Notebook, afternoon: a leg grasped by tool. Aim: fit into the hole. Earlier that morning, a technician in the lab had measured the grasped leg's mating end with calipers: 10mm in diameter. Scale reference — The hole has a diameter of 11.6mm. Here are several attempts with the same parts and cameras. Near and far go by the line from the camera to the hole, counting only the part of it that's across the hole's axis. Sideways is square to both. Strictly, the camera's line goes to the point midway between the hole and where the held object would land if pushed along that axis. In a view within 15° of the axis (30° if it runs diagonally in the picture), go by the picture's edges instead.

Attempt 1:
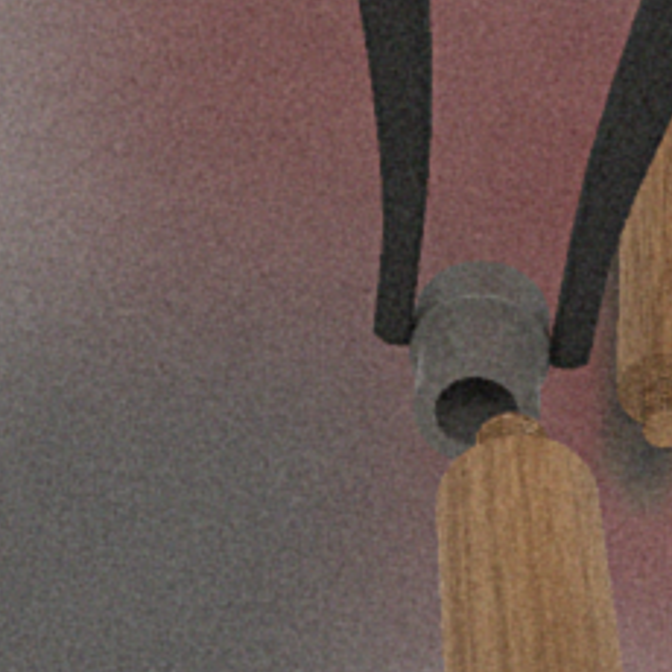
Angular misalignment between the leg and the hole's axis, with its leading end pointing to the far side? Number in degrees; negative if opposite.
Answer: 0
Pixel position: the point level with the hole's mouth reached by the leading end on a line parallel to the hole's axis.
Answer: (512, 412)
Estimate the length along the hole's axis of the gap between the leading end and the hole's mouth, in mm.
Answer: 6.9 mm

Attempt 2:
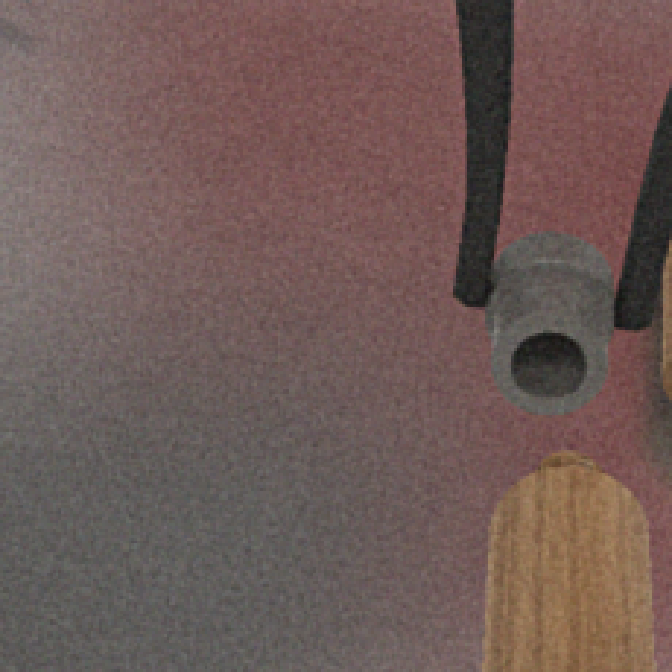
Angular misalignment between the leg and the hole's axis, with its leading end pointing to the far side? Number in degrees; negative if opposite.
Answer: +3
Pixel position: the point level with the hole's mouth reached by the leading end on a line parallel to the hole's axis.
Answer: (568, 380)
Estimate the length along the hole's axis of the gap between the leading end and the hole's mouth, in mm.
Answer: 25.6 mm

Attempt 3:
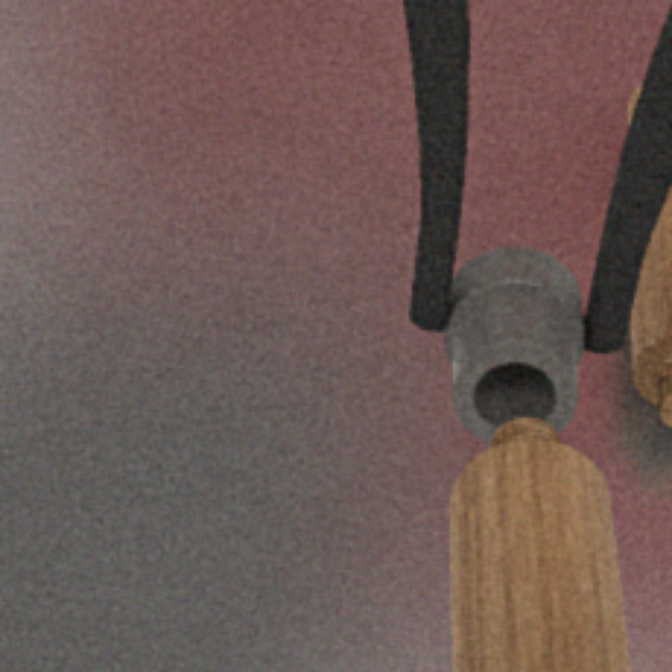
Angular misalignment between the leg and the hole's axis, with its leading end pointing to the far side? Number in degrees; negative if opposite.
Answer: +2
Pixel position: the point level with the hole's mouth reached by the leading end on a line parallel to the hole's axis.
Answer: (524, 405)
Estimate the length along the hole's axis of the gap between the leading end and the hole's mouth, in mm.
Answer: 9.5 mm

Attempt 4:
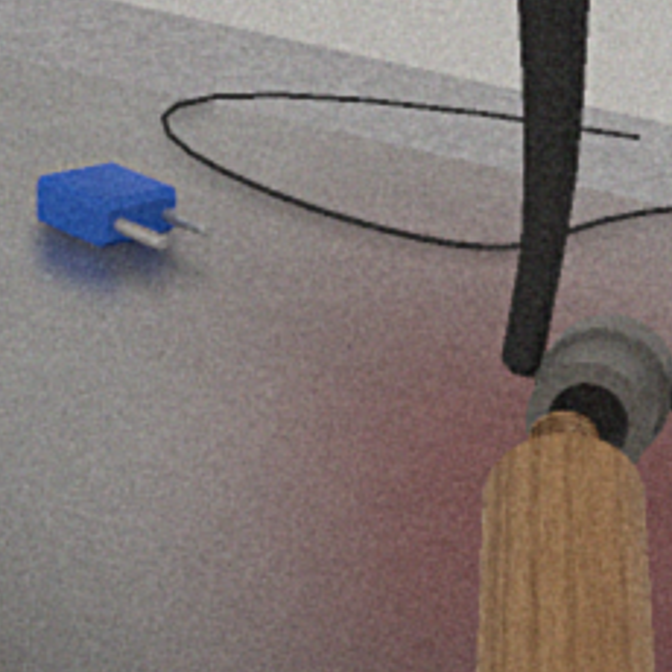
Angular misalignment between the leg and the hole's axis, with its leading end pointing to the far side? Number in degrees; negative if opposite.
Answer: -13
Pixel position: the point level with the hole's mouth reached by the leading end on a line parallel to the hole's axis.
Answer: (572, 423)
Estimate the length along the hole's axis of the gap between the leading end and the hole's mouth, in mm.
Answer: 7.7 mm

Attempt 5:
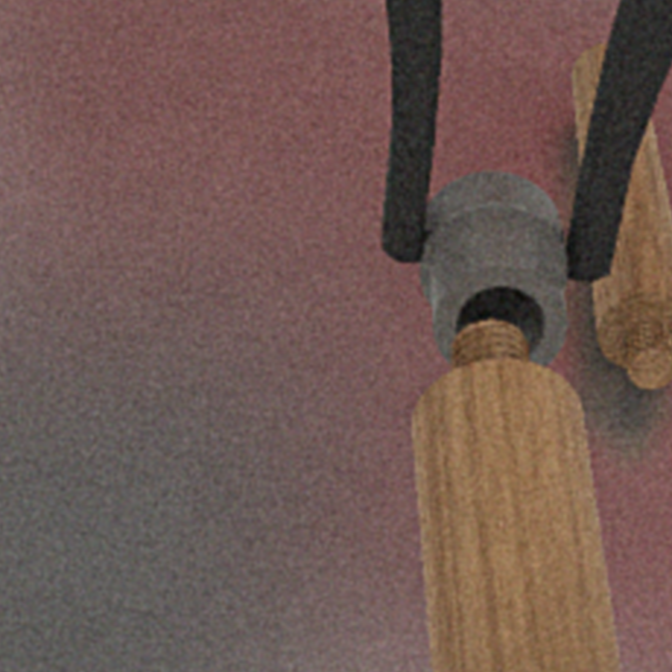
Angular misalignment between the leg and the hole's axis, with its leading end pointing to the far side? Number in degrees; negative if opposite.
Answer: -11
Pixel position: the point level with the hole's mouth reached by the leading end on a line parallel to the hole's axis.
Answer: (486, 321)
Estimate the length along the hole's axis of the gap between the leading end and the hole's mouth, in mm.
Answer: 6.5 mm

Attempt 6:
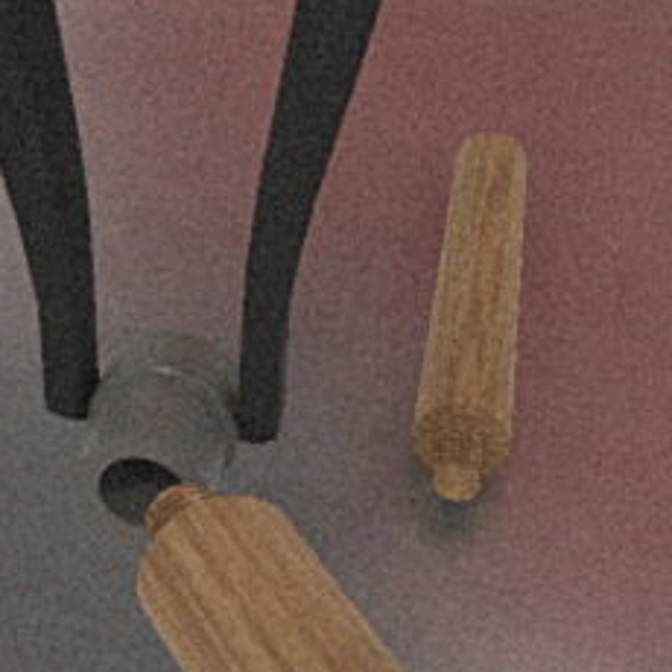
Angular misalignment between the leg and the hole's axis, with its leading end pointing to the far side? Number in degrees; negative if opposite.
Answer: +15
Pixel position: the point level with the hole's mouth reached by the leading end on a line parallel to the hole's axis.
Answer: (188, 492)
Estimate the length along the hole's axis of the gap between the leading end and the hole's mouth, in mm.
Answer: 4.7 mm

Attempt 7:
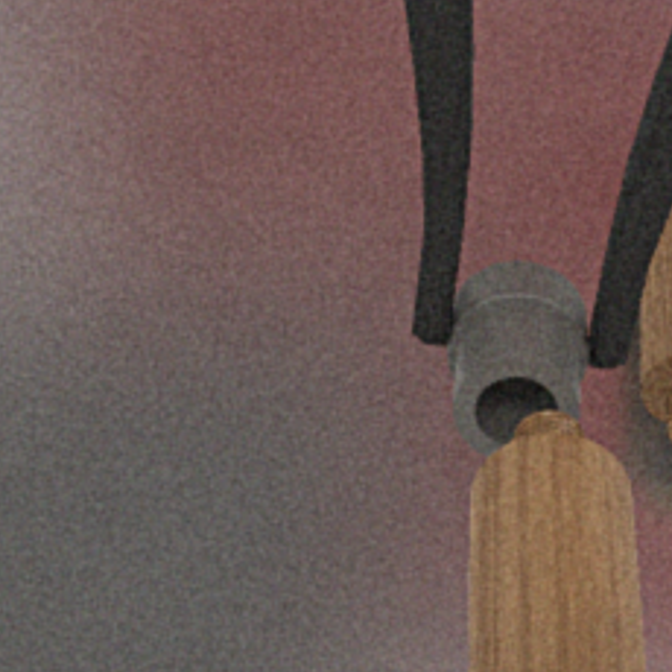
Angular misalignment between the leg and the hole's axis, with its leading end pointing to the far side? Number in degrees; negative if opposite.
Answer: 0
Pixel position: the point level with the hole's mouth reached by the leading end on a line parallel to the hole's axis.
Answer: (549, 409)
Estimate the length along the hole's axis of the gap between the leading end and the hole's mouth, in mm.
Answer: 7.0 mm
